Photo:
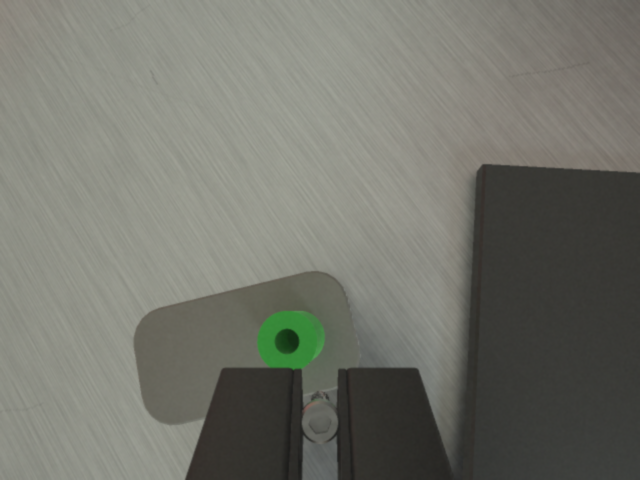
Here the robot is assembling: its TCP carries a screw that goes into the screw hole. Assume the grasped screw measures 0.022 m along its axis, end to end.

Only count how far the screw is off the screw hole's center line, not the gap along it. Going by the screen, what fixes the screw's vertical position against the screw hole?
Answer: Bring it higher
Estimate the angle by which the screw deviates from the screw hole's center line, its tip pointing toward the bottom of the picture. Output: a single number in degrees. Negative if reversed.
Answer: +4
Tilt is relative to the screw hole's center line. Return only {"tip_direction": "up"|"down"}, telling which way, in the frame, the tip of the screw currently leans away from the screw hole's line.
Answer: {"tip_direction": "down"}
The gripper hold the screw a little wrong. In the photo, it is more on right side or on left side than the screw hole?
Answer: Right side
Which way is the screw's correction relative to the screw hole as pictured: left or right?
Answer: Left
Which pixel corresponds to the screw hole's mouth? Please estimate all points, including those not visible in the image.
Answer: (287, 341)
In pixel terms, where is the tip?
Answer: (320, 400)
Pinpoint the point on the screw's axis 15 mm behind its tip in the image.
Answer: (320, 413)
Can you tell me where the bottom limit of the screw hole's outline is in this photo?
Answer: (286, 354)
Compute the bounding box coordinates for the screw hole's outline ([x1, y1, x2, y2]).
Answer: [274, 328, 299, 354]
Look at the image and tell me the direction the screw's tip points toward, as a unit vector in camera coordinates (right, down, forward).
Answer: [0.00, 0.22, 0.98]
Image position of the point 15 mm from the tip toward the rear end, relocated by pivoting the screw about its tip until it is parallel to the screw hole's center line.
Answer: (308, 422)
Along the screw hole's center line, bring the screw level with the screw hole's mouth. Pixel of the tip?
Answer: (324, 392)
